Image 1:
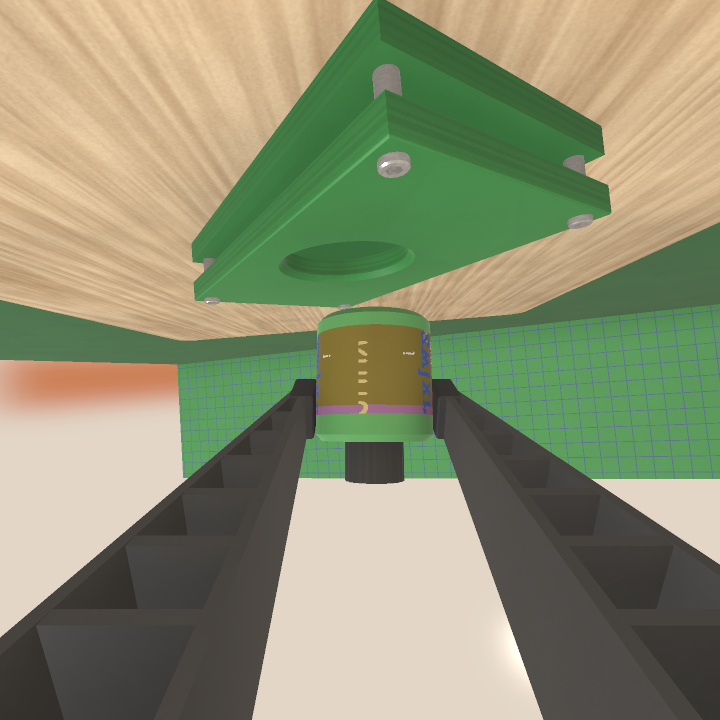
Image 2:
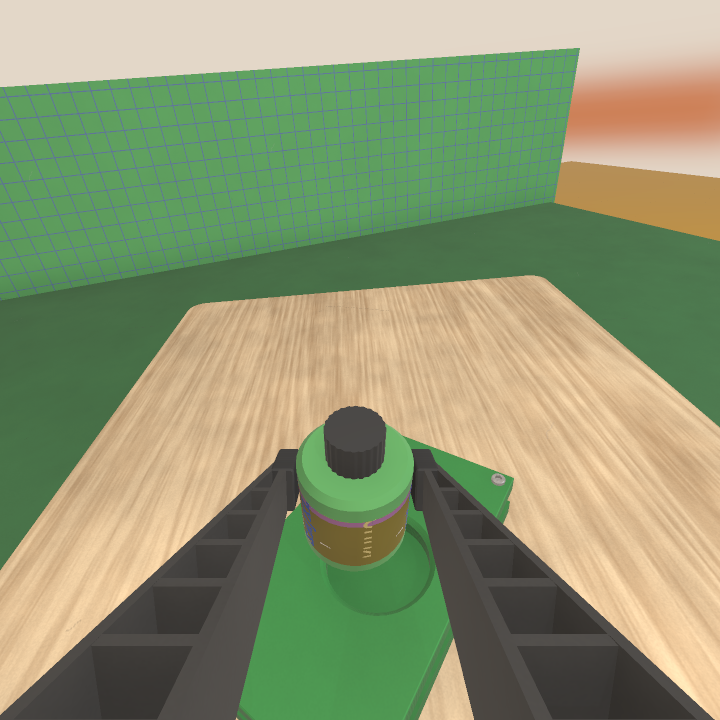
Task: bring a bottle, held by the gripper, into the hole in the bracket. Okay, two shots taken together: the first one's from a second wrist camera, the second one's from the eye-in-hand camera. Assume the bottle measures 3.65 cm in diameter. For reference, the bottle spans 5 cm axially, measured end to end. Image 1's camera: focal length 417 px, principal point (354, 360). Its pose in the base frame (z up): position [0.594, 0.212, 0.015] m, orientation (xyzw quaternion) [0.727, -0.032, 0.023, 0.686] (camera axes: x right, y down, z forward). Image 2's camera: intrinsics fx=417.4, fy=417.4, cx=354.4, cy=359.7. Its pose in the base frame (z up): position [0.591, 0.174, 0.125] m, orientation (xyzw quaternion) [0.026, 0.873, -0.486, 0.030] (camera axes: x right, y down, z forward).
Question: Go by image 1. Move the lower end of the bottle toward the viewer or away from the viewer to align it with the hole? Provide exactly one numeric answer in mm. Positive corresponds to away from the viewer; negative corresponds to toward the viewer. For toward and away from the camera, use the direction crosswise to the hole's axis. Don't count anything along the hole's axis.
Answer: -1
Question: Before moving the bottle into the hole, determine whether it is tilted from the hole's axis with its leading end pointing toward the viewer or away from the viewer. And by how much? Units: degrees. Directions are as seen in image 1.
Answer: 6° away
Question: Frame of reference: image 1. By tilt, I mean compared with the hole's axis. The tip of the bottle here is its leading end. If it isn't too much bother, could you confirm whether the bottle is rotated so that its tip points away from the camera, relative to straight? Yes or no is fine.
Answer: Yes
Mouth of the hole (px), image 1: (347, 264)
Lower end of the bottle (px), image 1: (373, 320)
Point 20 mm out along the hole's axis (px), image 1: (351, 325)
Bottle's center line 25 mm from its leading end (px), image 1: (373, 397)
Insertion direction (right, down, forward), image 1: [-0.08, -1.00, 0.06]
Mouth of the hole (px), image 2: (377, 555)
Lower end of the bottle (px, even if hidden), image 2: (354, 523)
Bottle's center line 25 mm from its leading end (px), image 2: (354, 481)
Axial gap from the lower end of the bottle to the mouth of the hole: 19 mm
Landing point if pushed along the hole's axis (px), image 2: (358, 554)
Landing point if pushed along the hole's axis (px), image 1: (368, 263)
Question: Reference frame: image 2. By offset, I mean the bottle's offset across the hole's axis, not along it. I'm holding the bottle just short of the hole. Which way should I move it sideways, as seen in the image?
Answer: Right.
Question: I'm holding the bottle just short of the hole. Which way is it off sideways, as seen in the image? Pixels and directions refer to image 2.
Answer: Left.
